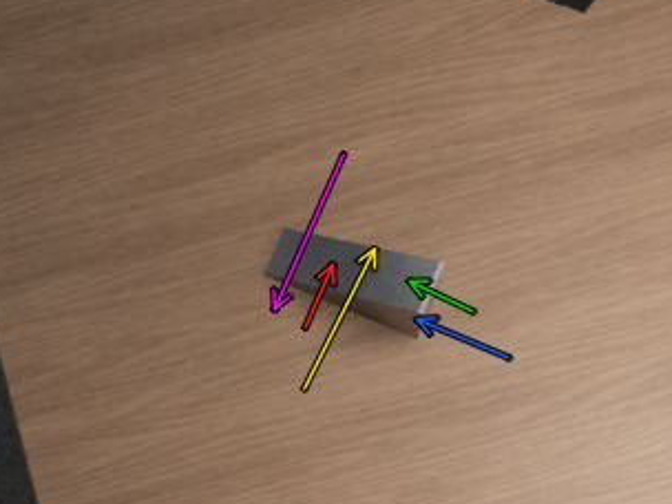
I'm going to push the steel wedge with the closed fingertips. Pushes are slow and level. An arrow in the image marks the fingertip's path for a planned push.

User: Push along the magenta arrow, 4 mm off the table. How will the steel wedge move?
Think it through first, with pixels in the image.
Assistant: The push goes from [343, 154] to [274, 309].
In the image, it goes mostly down.
The center of mass is at [373, 284]. Projected to the push's height, it's at [373, 291].
The push's line passes left of the center of mass.
Pushing down, left of the center of mass, turns it counterclockwise.
Answer: It slides, and turns counterclockwise by about 45° (seen from above).
